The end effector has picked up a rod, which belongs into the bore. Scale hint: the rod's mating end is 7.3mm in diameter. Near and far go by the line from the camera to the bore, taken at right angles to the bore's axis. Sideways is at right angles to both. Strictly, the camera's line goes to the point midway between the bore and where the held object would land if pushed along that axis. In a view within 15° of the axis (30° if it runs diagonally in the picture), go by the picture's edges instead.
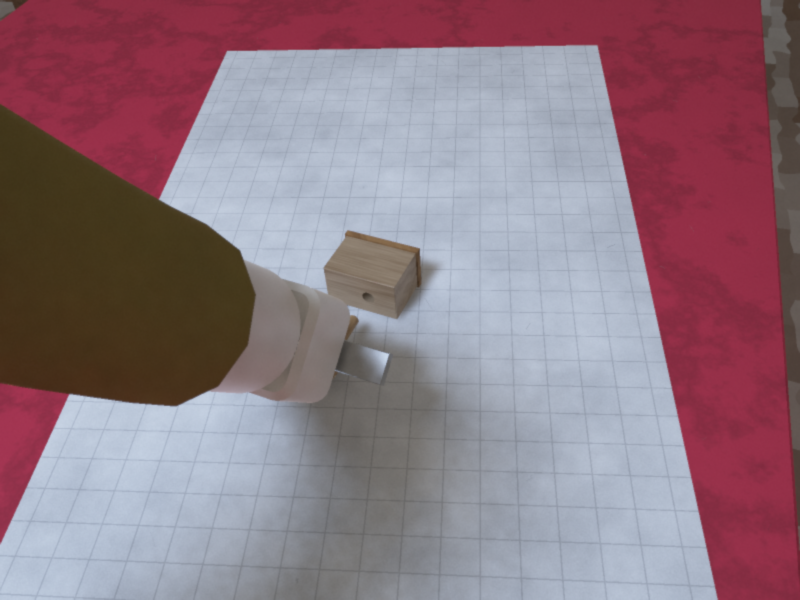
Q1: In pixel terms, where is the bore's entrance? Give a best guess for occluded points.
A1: (368, 297)
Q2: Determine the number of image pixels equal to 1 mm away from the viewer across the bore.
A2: 0.9
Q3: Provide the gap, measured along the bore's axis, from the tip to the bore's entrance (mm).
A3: 19.7 mm
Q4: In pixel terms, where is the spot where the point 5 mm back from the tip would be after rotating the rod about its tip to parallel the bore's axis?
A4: (350, 323)
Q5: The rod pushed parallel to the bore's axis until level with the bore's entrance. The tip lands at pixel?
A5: (367, 297)
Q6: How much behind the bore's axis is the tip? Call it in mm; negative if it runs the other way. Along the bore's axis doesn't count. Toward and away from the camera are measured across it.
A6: 0.6
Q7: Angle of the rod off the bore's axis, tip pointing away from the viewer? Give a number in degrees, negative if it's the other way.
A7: 0
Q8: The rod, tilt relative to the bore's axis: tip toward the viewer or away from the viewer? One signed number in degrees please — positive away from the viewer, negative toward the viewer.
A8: 0
